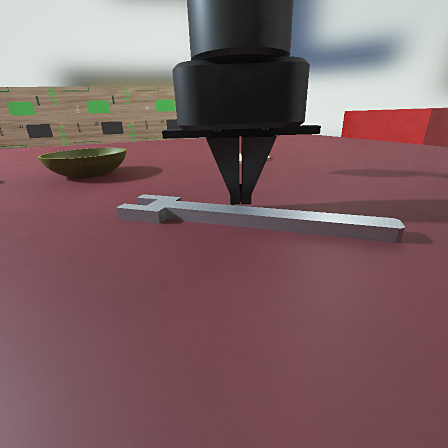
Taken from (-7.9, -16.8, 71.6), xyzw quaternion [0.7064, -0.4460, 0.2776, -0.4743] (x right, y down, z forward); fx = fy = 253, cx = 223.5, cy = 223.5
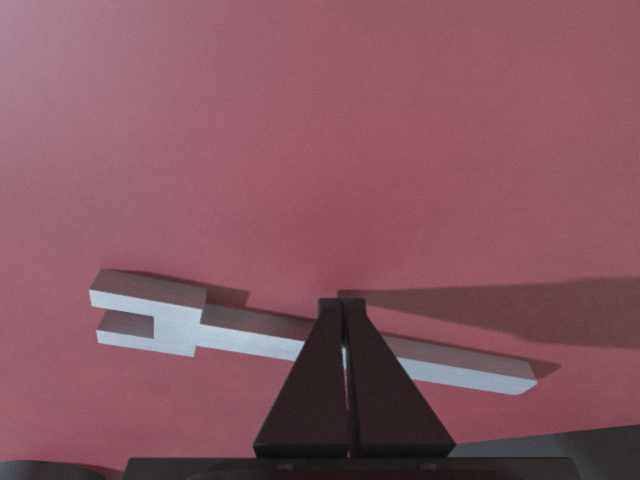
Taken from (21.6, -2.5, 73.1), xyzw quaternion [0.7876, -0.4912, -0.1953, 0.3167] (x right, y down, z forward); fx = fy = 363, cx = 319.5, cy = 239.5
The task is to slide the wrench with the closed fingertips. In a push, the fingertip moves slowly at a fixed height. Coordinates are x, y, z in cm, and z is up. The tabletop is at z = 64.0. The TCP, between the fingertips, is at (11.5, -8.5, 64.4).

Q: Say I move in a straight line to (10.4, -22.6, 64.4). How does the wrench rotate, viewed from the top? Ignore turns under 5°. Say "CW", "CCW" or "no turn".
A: no turn

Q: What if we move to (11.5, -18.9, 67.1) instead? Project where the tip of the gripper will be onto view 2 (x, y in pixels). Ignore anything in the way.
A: (557, 418)
